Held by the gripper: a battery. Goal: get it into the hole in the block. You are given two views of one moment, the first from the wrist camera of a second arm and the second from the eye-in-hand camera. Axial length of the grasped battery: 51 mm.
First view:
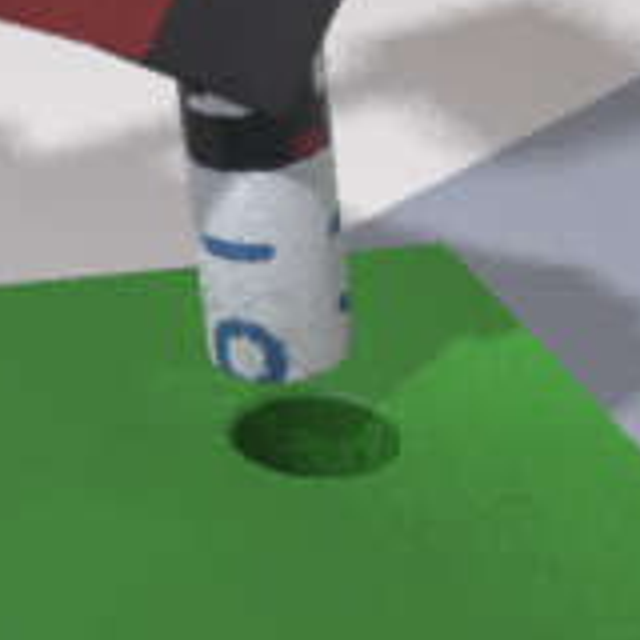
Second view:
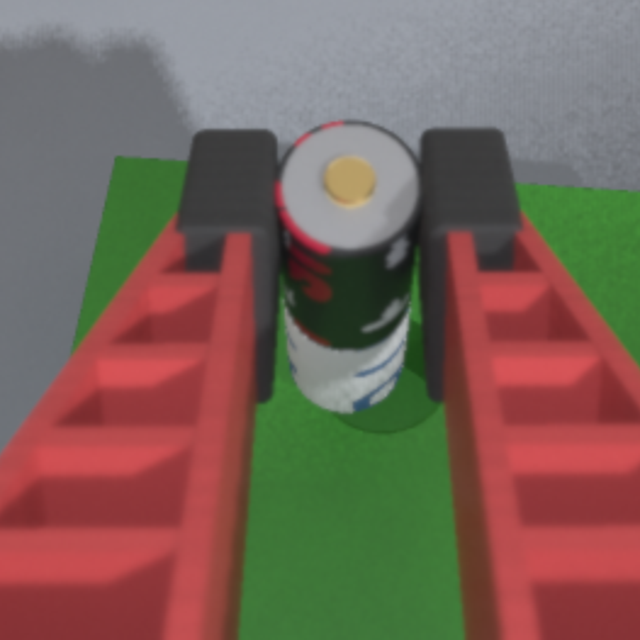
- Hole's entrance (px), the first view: [316, 431]
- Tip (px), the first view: [281, 347]
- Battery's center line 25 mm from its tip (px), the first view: [255, 119]
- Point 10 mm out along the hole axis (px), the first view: [320, 339]
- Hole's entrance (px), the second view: [381, 367]
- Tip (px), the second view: [345, 356]
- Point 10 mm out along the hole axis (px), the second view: [383, 330]
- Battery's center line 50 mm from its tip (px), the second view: [350, 184]
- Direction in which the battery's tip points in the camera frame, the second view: [-0.01, 0.52, 0.85]
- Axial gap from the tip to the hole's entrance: 7 mm
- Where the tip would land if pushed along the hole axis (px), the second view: [346, 382]
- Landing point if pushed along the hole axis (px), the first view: [278, 412]
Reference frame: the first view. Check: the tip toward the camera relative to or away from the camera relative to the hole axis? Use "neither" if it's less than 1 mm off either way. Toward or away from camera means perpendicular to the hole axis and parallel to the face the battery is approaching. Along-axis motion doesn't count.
Away
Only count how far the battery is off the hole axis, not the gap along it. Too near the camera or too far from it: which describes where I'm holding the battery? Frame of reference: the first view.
Too far from it.
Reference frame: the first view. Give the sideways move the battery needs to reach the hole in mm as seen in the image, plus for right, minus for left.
+4 mm
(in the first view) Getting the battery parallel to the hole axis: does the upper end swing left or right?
Right
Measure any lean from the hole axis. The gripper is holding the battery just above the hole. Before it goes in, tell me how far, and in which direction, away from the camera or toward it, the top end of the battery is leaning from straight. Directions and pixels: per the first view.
4 degrees, toward the camera
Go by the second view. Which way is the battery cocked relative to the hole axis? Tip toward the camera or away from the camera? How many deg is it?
Away, 8 degrees
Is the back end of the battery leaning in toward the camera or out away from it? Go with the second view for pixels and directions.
toward
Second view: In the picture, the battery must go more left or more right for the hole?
More right
